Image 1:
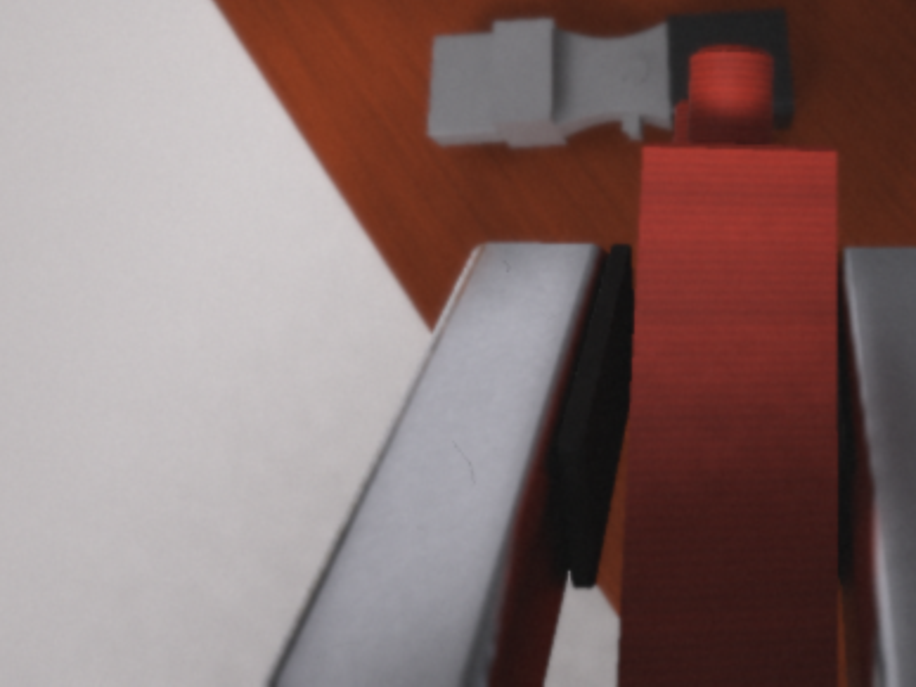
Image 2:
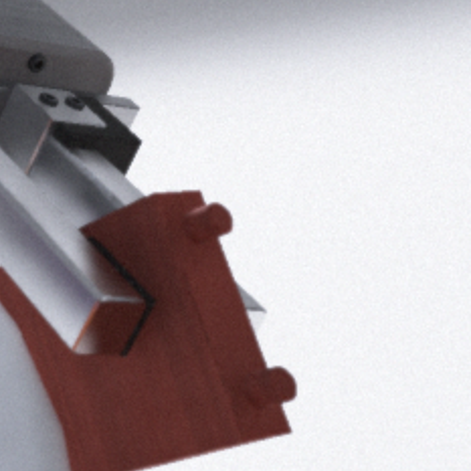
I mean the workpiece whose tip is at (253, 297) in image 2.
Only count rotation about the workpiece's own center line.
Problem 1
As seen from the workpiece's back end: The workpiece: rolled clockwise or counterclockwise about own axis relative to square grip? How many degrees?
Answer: clockwise, 8°
